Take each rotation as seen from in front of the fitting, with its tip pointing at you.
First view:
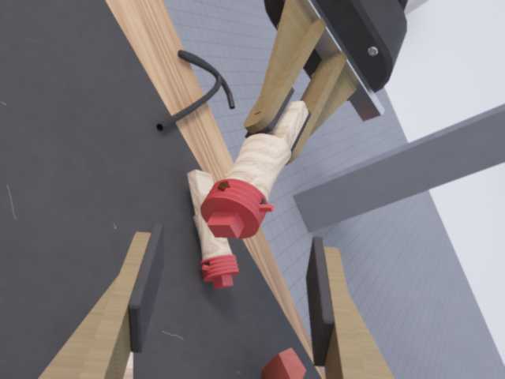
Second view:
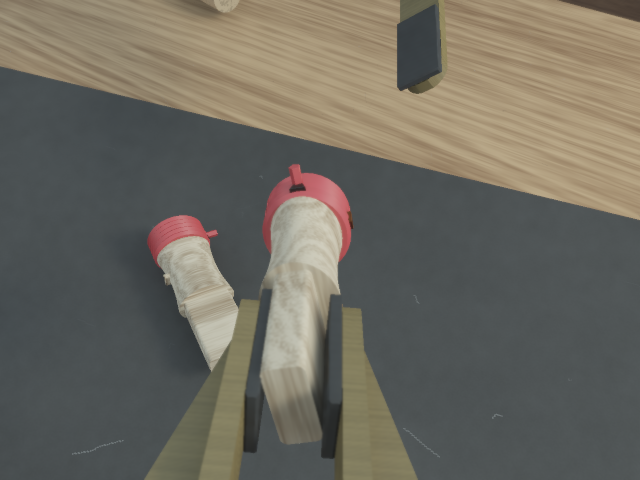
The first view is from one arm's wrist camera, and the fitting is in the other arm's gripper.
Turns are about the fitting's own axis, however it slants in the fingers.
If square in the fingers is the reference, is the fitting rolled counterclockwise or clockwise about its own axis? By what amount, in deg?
clockwise, 15.4 degrees
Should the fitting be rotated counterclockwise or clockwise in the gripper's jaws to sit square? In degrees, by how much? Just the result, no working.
counterclockwise, 15.4 degrees
